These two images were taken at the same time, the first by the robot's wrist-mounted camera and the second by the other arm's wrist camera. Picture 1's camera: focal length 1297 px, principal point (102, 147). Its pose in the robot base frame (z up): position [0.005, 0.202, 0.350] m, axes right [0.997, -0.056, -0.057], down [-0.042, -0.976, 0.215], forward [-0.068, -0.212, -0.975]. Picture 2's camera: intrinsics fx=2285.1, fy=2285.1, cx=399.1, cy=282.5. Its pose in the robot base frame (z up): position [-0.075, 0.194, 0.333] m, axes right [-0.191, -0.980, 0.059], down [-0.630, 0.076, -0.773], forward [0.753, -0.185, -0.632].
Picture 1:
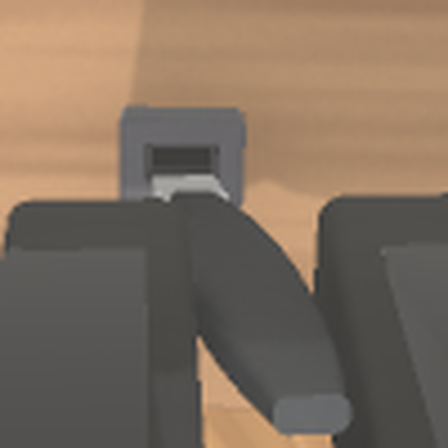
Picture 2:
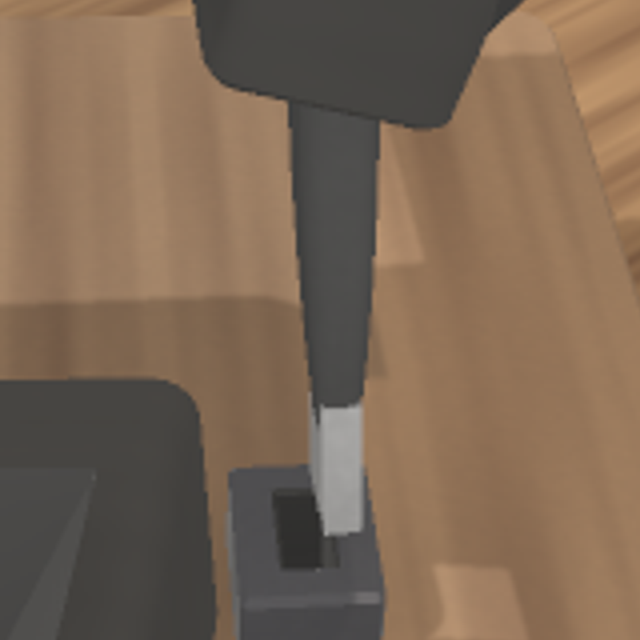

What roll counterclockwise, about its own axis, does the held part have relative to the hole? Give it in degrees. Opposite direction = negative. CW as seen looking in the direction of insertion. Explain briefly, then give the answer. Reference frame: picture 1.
Across its tip, its midline runs from (155, 187) to (209, 186)
Matched to the hole, that would run from (155, 187) to (209, 187)
So it's rolled about 2° counterclockwise
Answer: 2
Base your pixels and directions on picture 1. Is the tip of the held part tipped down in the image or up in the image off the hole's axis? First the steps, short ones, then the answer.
Tip at (182, 187)
30 mm back along its center line: (248, 303)
If it were straight, that would be at (184, 322)
The difference has a component of 18.3 px up in the image
At about 17.46 px/mm, that's 18.3 / 17.46 = 1.0 mm
Its back end leans asin(1.0 / 30) = 2° that way, so its tip points down in the image
Answer: Down
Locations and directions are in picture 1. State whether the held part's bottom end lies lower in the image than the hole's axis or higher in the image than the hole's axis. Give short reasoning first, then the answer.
Tip at (182, 187), hole at (181, 164)
Gap along the axis ≈ 1.2 mm
Pushed straight in, it lands at (182, 183)
Its miss has a component of 19.0 px down in the image
Scale that way ≈ 12.5 px/mm
Offset = 19.0 / 12.5 = 1.5 mm
Answer: Lower
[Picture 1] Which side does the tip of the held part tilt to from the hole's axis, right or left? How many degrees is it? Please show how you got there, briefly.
Tip at (182, 187)
30 mm back along its center line: (248, 303)
If it were straight, that would be at (184, 322)
The difference has a component of 64.5 px right
At about 18.46 px/mm, that's 64.5 / 18.46 = 3.5 mm
Its back end leans asin(3.5 / 30) = 7° that way, so its tip points left
Answer: 7 degrees left
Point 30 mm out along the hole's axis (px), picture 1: (182, 288)
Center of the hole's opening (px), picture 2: (305, 527)
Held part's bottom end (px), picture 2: (336, 507)
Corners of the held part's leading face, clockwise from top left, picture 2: (313, 483), (347, 480), (360, 531), (324, 535)
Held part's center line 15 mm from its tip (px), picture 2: (334, 251)
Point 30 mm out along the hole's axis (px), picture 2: (329, 18)
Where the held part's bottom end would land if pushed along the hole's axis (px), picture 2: (335, 524)
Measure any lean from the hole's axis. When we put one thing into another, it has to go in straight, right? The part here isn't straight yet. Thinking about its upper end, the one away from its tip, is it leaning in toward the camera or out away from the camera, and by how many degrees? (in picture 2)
Out away from the camera, 6 degrees.
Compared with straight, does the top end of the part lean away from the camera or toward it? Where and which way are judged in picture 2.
away
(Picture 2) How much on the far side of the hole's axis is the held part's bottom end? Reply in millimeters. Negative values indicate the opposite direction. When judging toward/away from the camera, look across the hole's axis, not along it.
0.3
